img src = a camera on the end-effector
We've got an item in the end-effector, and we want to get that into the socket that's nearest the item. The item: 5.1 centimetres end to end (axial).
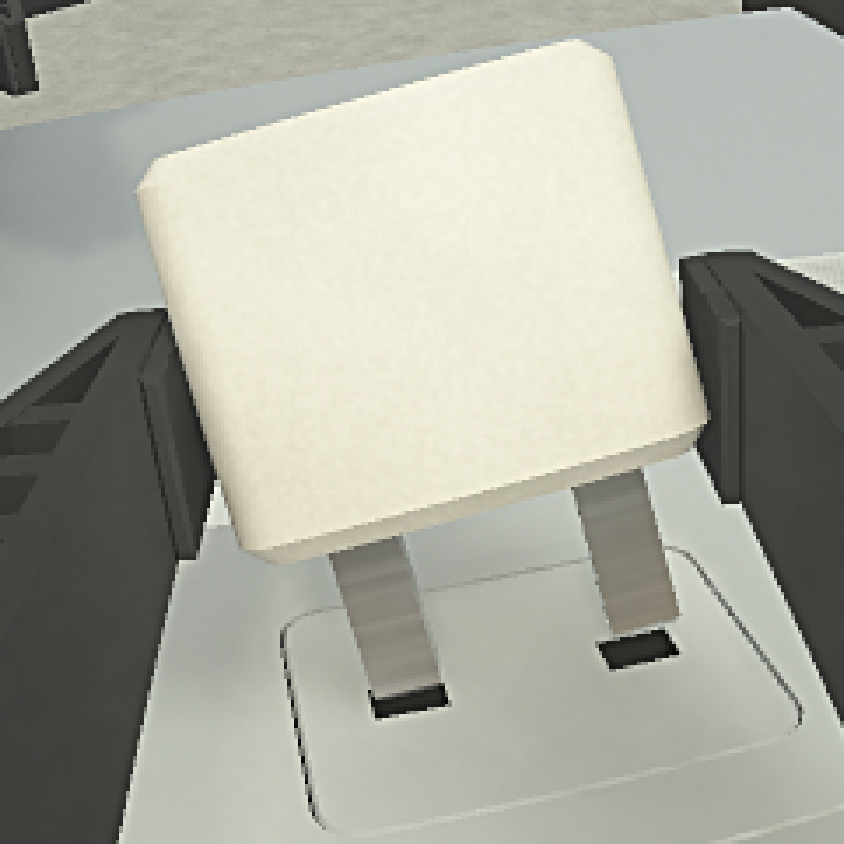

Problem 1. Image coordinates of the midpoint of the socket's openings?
(525, 674)
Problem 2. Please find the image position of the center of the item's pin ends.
(527, 657)
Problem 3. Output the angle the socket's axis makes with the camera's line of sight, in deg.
53°
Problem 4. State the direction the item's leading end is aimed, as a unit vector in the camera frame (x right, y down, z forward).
[0.27, 0.96, 0.05]
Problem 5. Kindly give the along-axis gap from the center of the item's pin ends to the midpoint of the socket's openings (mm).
3.0 mm
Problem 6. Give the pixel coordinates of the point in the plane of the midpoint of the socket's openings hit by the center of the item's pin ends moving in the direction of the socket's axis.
(529, 682)
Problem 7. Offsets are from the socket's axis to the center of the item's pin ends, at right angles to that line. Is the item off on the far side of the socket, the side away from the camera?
No
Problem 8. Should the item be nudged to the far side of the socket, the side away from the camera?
Yes
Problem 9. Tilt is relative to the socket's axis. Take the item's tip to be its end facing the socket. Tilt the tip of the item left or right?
Left
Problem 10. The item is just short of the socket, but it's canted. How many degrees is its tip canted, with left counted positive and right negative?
-11°
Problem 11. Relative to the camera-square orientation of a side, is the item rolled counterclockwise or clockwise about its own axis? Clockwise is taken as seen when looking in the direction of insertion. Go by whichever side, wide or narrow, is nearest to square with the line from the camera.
clockwise
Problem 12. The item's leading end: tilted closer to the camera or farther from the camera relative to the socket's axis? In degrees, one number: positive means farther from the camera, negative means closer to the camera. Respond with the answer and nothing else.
-16
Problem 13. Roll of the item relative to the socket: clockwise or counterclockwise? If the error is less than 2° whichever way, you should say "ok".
clockwise
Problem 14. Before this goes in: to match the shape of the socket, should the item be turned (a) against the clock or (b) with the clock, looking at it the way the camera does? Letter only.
a
